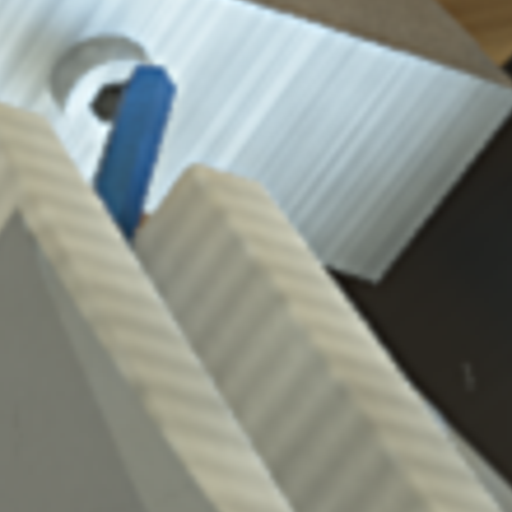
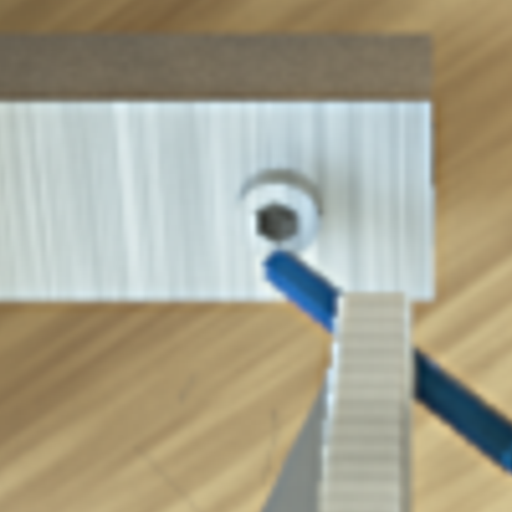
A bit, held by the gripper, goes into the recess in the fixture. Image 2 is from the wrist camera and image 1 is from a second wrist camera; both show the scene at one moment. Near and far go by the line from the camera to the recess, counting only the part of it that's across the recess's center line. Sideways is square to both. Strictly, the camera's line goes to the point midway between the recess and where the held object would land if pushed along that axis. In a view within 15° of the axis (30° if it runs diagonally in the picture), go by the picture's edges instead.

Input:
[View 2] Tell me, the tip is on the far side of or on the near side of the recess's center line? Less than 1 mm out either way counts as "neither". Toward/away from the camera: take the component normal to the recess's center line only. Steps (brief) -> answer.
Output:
View 2: tip at (277, 264), recess at (276, 222)
View 1: tip at (151, 83), recess at (117, 102)
Let g be the gap along the axis, d the offset away from view 2's camera, and s the offset to the right in view 2
s ≈ 0.6 mm
In view 2 it looks 3.9 mm out along the axis: 0.46 g + 0.89 d = 3.9
In view 1 it looks 0.0 mm out along the axis: 0.69 g - 0.28 d - 0.67 s = 0.0
Solving: g = 2.0 mm, d = 3.4 mm
Final answer: Far side

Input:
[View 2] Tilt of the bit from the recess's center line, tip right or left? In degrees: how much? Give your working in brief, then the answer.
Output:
Tip at (277, 264)
30 mm back along its center line: (447, 398)
If it were straight, that would be at (250, 437)
The difference has a component of 190.0 px right
At about 12.07 px/mm, that's 190.0 / 12.07 = 15.7 mm
Its rear end leans asin(15.7 / 30) = 32° that way, so its tip points left
Final answer: 32 degrees left

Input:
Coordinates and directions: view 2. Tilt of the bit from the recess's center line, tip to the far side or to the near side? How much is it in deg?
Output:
8 degrees to the far side

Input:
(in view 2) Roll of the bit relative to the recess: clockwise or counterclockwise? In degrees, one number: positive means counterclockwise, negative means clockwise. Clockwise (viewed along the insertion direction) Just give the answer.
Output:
0

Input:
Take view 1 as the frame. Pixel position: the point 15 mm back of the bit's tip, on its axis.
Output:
(125, 166)

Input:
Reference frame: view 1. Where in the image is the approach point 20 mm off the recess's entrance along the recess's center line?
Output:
(235, 278)

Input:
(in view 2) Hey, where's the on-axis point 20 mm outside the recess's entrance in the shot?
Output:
(260, 329)

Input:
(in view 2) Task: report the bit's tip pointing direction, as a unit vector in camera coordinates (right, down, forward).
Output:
[-0.54, -0.40, 0.74]

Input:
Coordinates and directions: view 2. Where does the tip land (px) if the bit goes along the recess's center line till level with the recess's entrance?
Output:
(278, 254)

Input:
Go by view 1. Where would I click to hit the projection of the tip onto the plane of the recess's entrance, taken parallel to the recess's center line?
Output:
(140, 68)

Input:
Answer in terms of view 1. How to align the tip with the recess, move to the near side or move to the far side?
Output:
Far side

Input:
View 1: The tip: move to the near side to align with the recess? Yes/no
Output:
No
